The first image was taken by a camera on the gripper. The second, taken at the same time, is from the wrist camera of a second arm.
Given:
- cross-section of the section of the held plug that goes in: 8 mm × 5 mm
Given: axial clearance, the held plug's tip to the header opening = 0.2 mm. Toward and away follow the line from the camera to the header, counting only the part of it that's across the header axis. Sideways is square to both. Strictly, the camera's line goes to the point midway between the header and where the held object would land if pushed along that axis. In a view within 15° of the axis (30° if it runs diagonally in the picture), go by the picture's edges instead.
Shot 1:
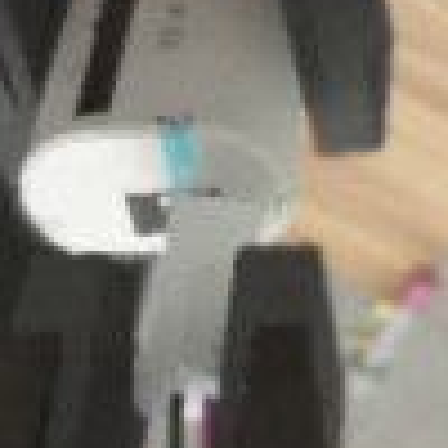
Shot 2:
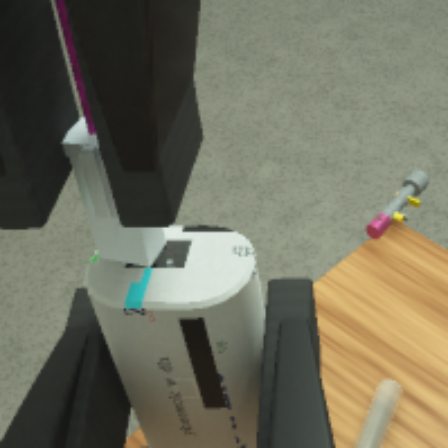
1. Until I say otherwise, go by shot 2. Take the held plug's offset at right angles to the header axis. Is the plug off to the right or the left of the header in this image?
The left
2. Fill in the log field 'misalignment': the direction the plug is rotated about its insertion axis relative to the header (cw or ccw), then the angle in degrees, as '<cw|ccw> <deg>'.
cw 13.6
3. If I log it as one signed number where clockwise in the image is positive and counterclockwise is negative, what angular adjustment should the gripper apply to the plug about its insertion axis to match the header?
-13.6°
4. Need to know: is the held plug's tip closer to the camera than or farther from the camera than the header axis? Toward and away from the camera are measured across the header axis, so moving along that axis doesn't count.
farther
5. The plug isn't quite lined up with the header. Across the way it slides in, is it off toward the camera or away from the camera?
away
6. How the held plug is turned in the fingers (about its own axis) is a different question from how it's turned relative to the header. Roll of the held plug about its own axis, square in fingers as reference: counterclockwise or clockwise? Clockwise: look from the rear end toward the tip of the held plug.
clockwise
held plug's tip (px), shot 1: (217, 215)
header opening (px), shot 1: (176, 213)
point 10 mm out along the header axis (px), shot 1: (161, 302)
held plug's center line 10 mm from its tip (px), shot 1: (205, 305)
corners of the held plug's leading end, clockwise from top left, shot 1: (173, 189), (266, 200), (261, 240), (169, 229)
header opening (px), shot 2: (158, 253)
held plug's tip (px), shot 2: (133, 251)
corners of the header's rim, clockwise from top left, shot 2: (134, 240), (192, 240), (184, 267), (124, 267)
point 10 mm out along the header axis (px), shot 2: (143, 196)
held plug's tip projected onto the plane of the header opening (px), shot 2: (134, 252)
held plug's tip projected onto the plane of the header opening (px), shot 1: (217, 213)
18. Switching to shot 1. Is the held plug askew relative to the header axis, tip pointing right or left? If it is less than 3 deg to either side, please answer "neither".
neither
